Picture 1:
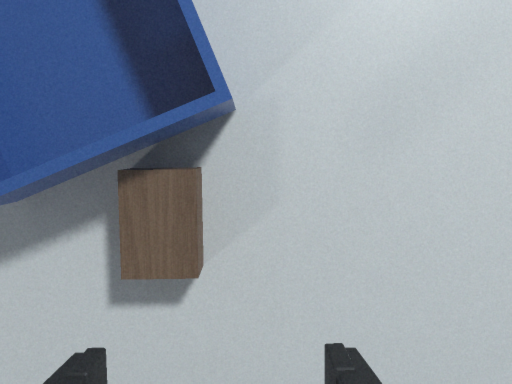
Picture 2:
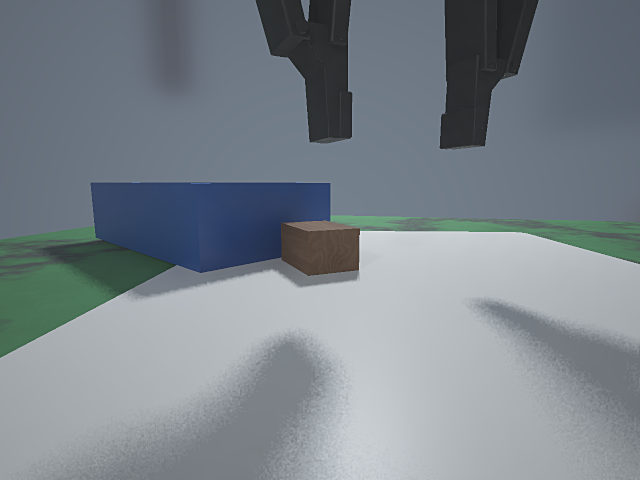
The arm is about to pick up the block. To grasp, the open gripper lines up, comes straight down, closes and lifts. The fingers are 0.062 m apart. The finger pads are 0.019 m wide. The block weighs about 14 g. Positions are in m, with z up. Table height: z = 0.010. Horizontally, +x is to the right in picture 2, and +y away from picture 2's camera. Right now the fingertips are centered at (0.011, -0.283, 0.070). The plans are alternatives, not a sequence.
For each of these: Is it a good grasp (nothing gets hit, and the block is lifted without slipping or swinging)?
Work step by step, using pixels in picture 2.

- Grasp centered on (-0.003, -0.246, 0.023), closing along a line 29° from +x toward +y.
Open fingertips: (311, 241) and (403, 233)
Their height above the table: 0.013 m
Way in: a finger hits the block at (294, 225).
Answer: No

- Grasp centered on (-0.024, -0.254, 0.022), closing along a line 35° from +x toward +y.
Open fingertips: (270, 248) and (365, 237)
Their height above the table: 0.012 m
Way in: clear.
The fingers overlap it by 0.010 m from their tips.
Width at the pads: 0.030 m
Once gripped, the pads press on it head-on.
Weight: about 14 g
Center of mass: (317, 245), 0.001 m horizontally from the middle of where it's gripped
The pads can hold that.
Answer: Yes

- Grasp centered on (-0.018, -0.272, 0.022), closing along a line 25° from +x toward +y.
Open fingertips: (273, 254) and (386, 244)
Their height above the table: 0.012 m
Way in: clear.
The fingers overlap it by 0.010 m from their tips.
Width at the pads: 0.027 m
Once gripped, the pads press on it head-on.
Weight: about 14 g
Center of mass: (317, 245), 0.016 m horizontally from the middle of where it's gripped
The pads can hold that.
Answer: Yes

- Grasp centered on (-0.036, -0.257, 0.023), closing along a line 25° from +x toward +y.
Open fingertips: (241, 245) and (350, 237)
Their height above the table: 0.013 m
Way in: a finger hits the tray at (224, 184).
Answer: No
